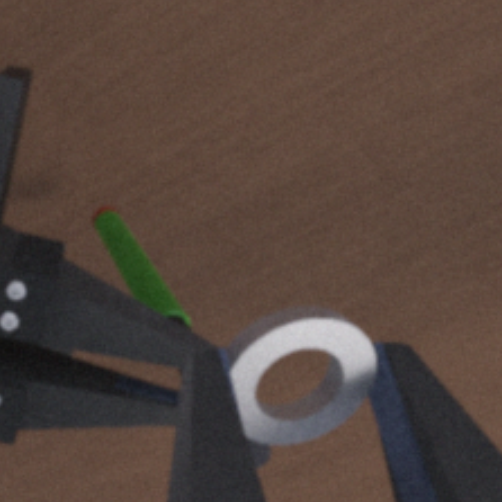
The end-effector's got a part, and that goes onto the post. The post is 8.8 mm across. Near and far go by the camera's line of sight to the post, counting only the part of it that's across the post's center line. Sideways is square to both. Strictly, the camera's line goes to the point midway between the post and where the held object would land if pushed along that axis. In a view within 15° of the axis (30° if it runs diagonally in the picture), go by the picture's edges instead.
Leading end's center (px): (286, 369)
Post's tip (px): (251, 455)
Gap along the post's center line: 28 mm
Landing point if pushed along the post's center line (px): (222, 292)

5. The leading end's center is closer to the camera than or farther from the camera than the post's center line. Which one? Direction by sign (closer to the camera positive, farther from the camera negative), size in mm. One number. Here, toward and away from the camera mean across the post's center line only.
39

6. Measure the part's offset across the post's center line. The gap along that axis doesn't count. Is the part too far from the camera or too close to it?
Too close to the camera, by 39 mm.

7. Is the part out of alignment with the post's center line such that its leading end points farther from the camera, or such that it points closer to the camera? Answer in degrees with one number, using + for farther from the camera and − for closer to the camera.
0.0

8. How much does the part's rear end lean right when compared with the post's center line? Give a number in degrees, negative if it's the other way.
0.0
